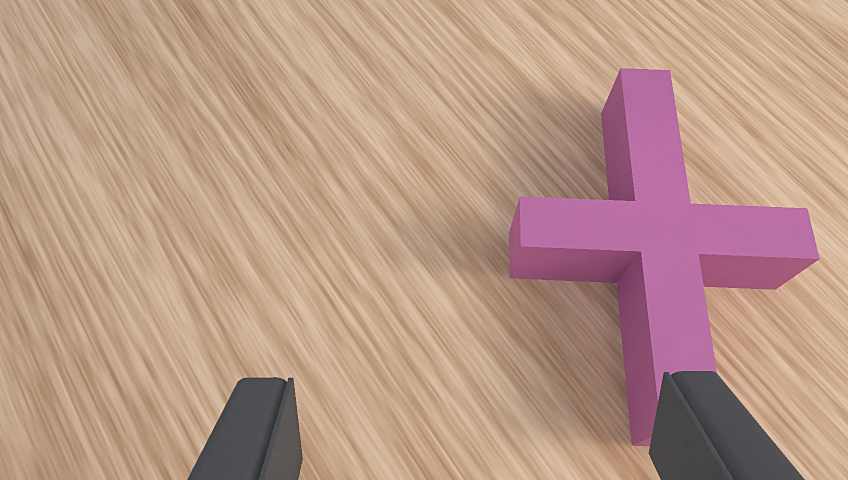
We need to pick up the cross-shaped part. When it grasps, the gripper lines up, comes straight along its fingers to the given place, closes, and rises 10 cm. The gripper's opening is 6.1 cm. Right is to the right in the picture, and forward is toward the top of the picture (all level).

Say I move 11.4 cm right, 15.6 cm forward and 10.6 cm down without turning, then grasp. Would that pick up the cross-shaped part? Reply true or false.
false

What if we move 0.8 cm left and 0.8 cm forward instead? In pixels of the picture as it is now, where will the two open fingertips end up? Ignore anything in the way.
(259, 369) and (605, 364)

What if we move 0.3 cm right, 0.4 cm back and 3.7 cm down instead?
(339, 464) and (614, 460)

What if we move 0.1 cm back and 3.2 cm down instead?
(324, 447) and (606, 442)
